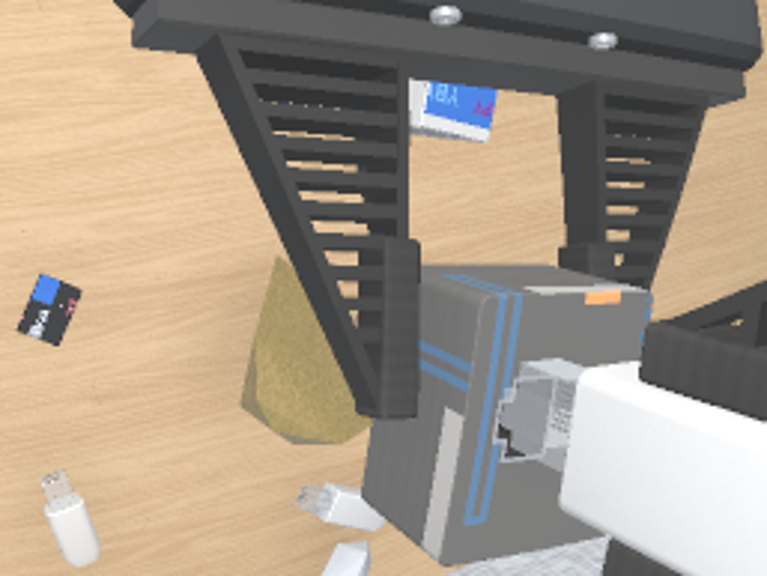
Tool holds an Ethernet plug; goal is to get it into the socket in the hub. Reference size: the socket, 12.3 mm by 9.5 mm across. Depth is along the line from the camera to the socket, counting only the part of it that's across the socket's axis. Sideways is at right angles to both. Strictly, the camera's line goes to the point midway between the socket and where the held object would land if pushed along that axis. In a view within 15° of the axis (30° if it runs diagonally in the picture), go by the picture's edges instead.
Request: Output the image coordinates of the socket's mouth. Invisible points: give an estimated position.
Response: (529, 418)
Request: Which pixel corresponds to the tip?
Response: (533, 401)
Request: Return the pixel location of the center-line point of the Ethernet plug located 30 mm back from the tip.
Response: (697, 470)
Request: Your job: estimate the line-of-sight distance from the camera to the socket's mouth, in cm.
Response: 14.8 cm
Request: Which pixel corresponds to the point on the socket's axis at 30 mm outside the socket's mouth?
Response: (665, 484)
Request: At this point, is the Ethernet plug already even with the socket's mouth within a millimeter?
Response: no
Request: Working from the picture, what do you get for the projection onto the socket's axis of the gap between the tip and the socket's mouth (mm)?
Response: 13.3 mm
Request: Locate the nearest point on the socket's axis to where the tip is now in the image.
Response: (584, 445)
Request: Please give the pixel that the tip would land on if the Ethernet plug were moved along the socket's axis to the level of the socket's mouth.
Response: (479, 376)
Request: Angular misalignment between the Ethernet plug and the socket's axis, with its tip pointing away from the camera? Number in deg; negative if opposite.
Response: -1
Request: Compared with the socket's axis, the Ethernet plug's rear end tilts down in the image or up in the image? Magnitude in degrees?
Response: up, 1 degree
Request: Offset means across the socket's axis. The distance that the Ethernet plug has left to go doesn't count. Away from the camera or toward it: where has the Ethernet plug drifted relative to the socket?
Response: Toward it
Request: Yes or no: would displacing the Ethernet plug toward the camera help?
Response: No
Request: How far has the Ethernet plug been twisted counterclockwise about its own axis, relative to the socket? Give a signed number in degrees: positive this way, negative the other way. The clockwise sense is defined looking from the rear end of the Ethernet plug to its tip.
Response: 2
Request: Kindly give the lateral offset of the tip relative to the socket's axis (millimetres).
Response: 13.1 mm
